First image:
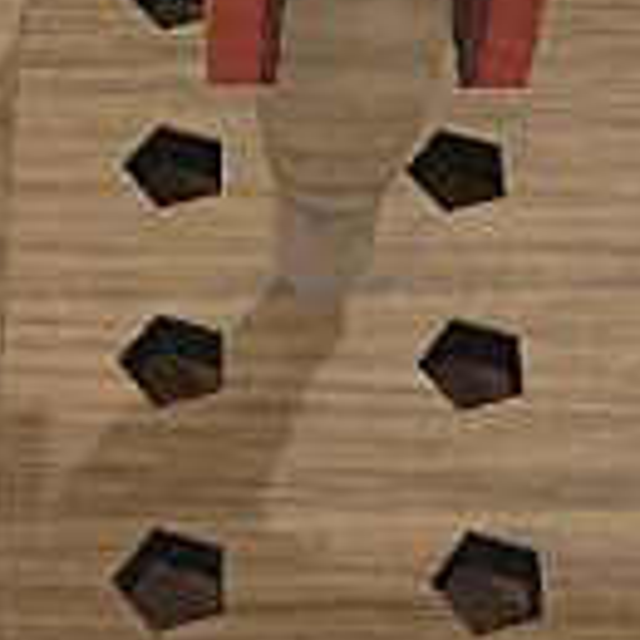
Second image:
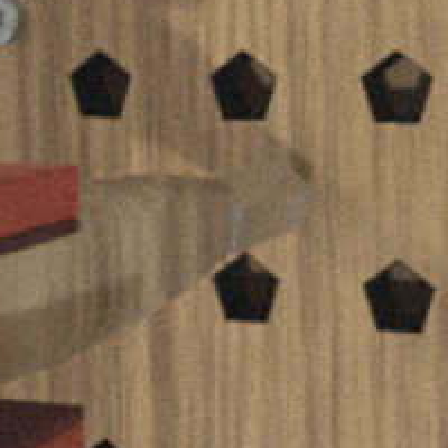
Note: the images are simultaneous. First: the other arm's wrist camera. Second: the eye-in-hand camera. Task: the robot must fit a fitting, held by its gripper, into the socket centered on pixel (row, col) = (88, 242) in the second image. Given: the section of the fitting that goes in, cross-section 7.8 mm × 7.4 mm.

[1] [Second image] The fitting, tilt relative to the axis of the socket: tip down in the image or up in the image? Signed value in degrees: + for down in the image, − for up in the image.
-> 1
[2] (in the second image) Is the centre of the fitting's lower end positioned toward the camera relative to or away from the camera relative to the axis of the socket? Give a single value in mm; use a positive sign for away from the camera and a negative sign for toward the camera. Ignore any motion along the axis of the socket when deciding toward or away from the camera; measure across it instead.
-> -3.7
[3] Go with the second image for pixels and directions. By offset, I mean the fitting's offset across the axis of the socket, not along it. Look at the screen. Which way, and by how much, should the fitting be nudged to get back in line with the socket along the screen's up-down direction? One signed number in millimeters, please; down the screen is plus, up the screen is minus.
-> -12.7 mm
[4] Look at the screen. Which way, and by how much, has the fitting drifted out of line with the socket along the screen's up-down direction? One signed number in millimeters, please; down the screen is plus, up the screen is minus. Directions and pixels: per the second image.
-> +12.7 mm
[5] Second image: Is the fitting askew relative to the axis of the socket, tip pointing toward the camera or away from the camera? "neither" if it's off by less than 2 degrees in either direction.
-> toward
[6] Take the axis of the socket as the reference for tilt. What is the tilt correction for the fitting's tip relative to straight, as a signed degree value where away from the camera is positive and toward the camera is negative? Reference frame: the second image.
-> +3°
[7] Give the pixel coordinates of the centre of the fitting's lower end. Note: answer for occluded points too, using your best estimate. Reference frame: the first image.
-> [322, 265]
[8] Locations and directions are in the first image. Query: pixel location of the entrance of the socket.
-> [175, 360]
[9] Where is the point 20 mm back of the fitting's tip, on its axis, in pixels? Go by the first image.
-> [340, 119]
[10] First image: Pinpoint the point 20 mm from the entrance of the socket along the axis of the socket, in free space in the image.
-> [180, 210]
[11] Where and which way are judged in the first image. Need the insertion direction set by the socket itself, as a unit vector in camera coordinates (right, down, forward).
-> [-0.03, 0.59, 0.81]
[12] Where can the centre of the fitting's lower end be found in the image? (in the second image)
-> [281, 195]
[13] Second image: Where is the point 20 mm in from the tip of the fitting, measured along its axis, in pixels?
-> [147, 241]
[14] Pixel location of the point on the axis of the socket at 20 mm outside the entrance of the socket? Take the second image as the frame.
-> [117, 107]
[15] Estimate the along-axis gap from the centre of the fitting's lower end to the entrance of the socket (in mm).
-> 3.5
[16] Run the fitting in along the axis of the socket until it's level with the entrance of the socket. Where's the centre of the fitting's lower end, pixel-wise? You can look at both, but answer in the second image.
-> [297, 189]
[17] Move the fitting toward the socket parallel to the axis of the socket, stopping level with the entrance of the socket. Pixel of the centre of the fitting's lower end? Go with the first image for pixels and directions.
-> [319, 290]
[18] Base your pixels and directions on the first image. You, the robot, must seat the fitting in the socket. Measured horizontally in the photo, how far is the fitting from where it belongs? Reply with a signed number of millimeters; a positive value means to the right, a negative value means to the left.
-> +10.8 mm
